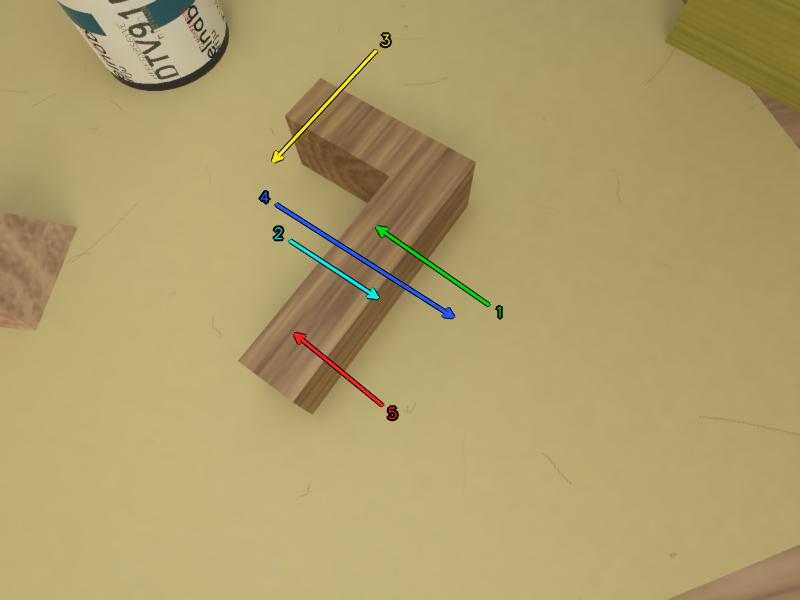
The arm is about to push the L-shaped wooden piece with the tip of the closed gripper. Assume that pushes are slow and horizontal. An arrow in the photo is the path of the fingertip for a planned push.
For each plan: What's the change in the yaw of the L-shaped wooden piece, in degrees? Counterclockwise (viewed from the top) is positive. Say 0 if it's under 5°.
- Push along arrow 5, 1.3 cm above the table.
-23
